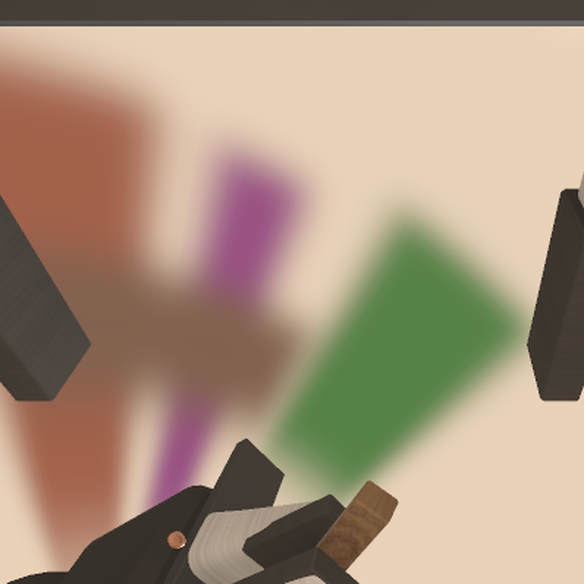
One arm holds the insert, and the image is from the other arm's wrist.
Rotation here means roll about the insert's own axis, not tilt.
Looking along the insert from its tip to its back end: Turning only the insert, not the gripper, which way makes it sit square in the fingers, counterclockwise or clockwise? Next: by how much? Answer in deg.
15.0° counterclockwise
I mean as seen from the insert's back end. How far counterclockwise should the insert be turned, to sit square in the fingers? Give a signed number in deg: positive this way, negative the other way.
-15.0
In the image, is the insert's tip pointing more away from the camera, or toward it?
Toward
